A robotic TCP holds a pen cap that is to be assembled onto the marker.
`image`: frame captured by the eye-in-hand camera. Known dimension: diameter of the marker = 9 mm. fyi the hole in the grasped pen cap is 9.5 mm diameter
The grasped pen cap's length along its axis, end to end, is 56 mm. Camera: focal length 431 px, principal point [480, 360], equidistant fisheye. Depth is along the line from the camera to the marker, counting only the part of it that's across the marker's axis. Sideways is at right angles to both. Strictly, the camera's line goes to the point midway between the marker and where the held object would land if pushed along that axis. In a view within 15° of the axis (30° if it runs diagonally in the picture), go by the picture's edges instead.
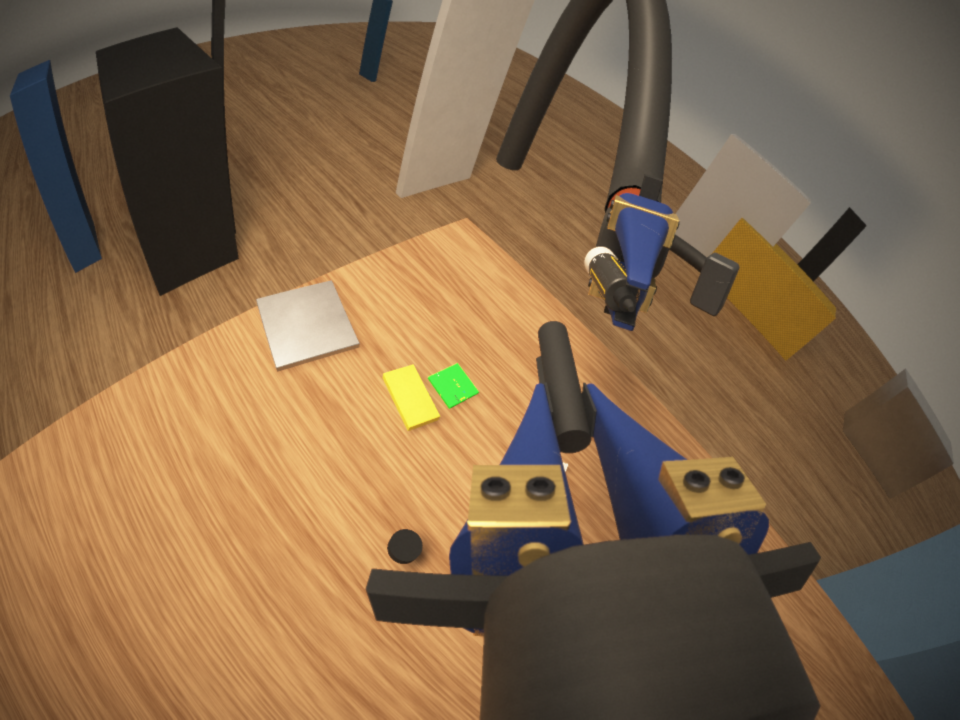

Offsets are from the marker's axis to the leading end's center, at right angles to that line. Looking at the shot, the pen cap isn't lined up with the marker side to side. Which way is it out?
Left

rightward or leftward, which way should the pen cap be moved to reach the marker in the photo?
rightward

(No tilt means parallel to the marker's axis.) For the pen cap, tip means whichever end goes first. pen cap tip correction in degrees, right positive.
-4

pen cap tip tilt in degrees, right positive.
4

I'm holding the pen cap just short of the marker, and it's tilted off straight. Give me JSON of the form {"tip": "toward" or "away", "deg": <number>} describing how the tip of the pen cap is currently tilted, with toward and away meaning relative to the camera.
{"tip": "toward", "deg": 9}

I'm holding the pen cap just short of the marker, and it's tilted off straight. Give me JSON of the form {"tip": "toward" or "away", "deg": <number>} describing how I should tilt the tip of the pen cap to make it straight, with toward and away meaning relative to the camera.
{"tip": "away", "deg": 9}
